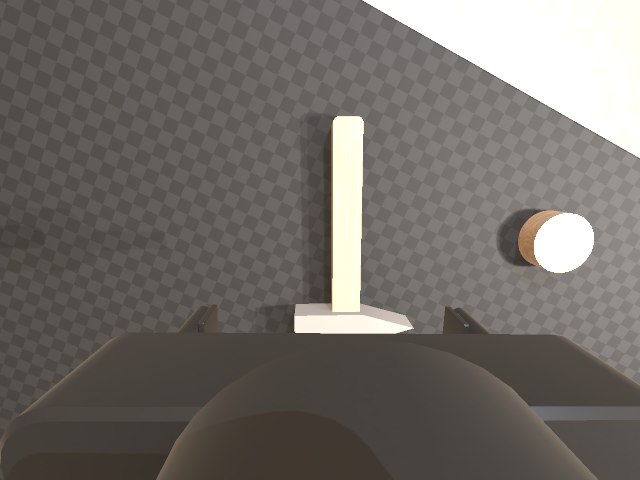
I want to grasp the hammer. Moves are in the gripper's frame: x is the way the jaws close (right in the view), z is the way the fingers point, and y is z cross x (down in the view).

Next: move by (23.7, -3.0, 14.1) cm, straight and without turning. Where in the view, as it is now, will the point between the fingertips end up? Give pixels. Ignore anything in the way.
(599, 217)

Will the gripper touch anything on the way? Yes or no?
No

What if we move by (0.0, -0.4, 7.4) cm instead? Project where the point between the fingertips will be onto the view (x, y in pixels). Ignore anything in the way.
(324, 263)

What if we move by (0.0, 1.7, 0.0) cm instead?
(330, 355)
